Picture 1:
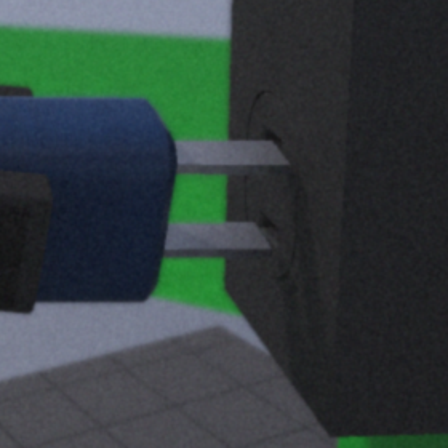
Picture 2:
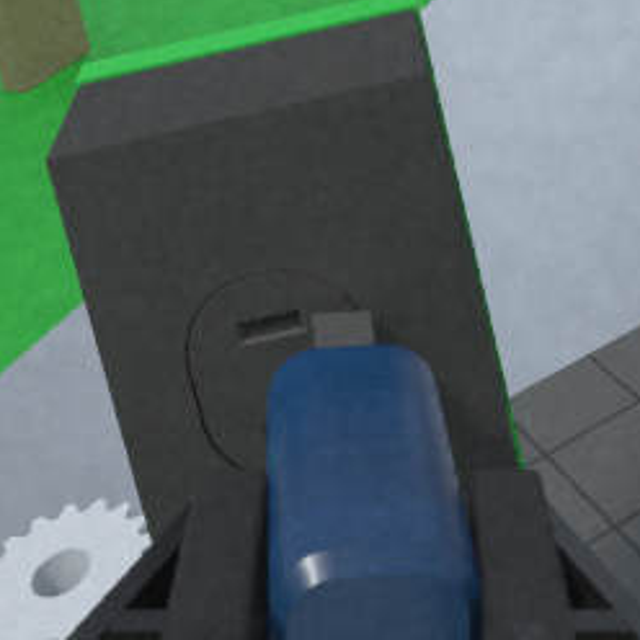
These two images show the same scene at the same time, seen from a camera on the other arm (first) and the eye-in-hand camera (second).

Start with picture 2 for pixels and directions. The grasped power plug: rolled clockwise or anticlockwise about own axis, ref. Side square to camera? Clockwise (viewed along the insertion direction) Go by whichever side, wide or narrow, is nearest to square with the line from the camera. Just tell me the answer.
clockwise
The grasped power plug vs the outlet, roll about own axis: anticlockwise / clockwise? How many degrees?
clockwise, 13 degrees
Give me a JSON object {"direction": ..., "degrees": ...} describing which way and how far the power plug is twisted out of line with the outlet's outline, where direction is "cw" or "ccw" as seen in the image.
{"direction": "cw", "degrees": 13}
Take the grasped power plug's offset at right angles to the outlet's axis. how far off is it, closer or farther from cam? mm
closer, 2 mm
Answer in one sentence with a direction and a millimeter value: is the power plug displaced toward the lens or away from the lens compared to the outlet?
It is displaced 2 mm toward the lens.
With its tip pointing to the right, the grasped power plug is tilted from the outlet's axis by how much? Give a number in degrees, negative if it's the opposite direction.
-3
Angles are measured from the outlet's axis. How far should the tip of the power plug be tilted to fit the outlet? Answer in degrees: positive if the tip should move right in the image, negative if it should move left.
+3°
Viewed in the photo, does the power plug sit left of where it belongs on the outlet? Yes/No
No
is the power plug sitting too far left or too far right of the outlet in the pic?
too far right
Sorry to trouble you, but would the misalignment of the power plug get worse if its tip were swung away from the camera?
Yes
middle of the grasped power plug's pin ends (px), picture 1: (273, 199)
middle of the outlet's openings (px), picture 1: (269, 185)
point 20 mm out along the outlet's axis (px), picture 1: (124, 191)
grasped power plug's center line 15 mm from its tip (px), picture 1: (161, 199)
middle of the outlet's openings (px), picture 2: (283, 376)
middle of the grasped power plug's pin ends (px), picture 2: (341, 371)
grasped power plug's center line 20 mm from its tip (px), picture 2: (354, 485)
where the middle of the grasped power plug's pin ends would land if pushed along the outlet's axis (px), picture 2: (341, 360)
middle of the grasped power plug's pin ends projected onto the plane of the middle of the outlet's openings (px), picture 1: (287, 199)
